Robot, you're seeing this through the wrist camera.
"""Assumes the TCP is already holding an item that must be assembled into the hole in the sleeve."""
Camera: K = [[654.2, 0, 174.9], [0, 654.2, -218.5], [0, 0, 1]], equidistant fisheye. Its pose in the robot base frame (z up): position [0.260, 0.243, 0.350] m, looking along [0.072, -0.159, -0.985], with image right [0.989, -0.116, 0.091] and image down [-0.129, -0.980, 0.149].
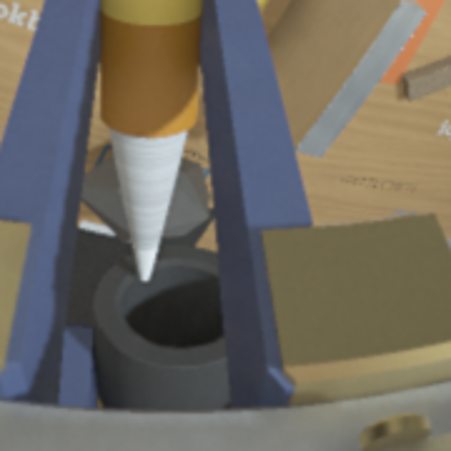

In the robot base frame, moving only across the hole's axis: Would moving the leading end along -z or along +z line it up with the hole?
+z
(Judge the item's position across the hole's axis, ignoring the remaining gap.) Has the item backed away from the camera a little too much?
Yes
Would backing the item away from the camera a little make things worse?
Yes
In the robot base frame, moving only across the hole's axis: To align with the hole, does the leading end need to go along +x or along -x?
+x
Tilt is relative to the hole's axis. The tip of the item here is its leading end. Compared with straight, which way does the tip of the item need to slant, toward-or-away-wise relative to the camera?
Away from the camera
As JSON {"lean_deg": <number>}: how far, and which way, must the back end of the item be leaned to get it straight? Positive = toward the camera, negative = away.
{"lean_deg": 6}
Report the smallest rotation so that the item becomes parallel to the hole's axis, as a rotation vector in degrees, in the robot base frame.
[6, -1, 1]
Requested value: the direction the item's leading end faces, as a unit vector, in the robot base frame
[-0.16, -0.98, 0.15]
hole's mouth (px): (179, 301)
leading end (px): (144, 277)
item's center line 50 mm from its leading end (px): (149, 74)
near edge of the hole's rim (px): (179, 344)
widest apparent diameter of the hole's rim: 116 px
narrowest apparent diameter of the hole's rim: 82 px
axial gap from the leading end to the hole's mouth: 0.7 mm
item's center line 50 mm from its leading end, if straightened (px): (148, 89)
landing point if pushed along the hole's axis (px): (144, 279)
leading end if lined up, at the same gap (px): (179, 299)
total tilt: 6°
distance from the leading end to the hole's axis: 9.3 mm
